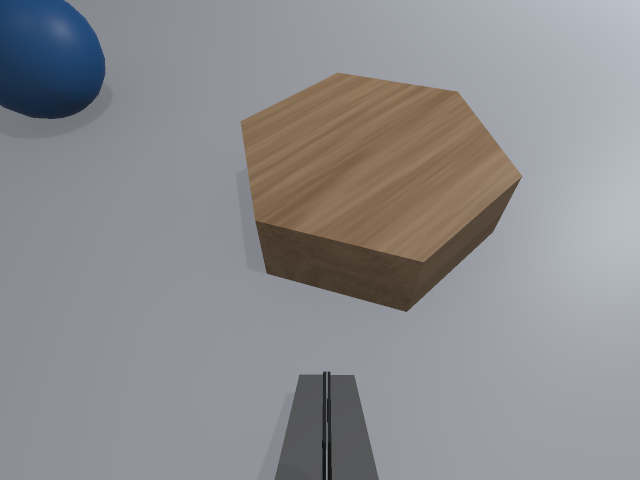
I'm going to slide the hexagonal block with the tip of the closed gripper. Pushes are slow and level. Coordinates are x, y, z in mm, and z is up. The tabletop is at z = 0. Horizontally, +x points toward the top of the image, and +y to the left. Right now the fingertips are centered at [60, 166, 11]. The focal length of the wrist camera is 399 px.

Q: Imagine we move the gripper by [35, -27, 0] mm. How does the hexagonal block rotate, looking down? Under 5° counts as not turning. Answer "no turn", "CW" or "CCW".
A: CCW

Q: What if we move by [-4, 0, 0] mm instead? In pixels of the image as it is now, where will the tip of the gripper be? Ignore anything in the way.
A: [327, 413]

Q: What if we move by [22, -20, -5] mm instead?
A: [404, 312]
